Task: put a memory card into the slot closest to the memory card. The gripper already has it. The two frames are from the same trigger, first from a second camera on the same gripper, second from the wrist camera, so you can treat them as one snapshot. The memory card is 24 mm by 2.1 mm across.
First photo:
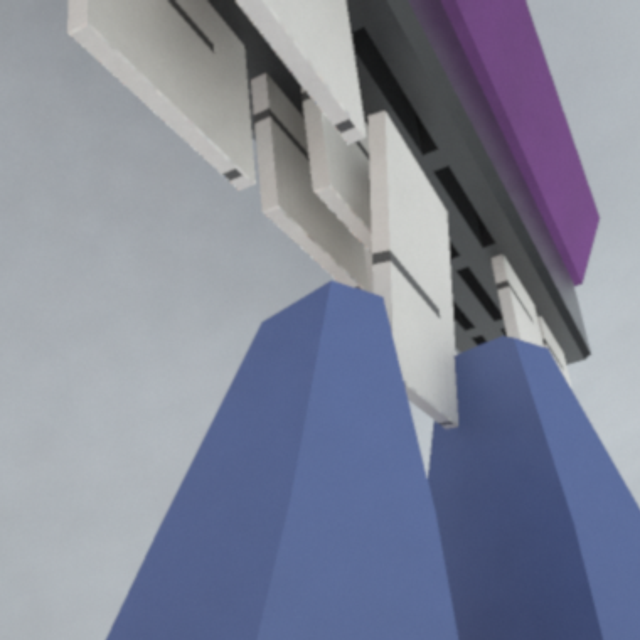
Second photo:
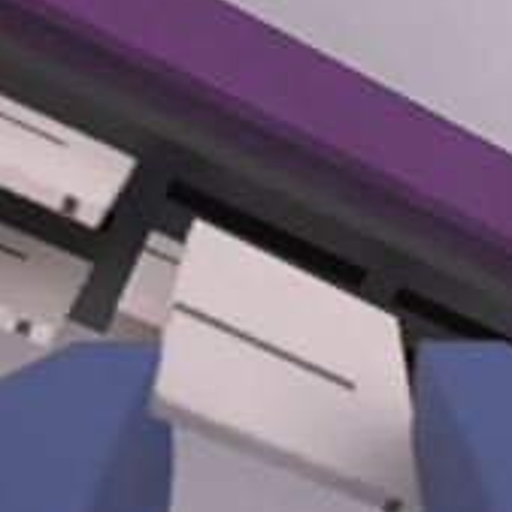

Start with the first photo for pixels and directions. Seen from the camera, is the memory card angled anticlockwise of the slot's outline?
No
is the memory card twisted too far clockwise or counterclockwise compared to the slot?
clockwise
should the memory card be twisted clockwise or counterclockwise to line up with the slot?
counterclockwise
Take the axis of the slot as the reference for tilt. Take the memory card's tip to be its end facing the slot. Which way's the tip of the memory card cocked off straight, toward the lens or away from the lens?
Toward
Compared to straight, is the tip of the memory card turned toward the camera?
Yes
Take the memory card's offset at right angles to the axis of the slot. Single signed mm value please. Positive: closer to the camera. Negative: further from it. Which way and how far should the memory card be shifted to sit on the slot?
3.6
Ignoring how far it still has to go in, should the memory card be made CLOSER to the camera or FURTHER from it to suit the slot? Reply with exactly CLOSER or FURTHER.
CLOSER
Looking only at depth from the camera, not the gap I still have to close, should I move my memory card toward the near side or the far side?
Toward the near side.
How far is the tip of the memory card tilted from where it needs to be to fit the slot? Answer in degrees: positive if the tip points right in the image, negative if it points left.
+6.4°
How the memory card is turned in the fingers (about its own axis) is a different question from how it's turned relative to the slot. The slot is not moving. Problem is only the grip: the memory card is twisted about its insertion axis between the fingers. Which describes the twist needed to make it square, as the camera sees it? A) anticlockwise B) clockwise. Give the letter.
A
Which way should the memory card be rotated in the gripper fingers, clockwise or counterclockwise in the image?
Counterclockwise
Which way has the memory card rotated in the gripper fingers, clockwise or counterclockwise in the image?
Clockwise
